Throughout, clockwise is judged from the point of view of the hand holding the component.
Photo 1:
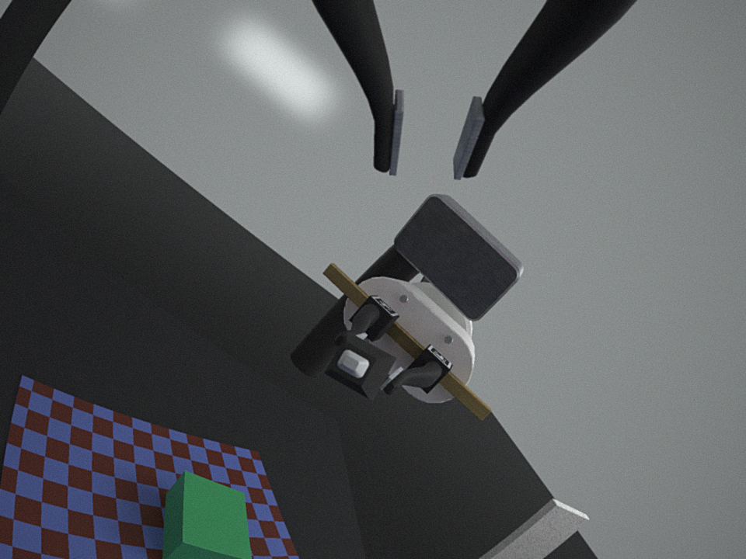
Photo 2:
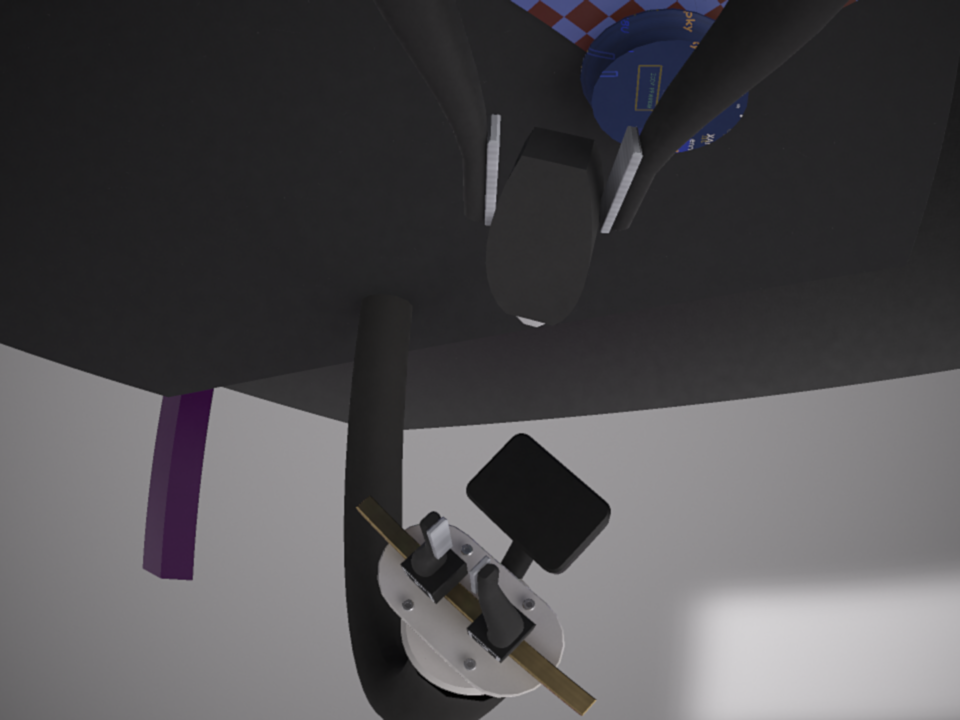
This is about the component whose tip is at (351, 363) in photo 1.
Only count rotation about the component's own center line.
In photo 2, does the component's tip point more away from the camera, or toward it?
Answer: Away

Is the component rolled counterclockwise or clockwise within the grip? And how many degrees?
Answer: Clockwise, 15 deg

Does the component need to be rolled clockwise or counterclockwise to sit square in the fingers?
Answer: Counterclockwise
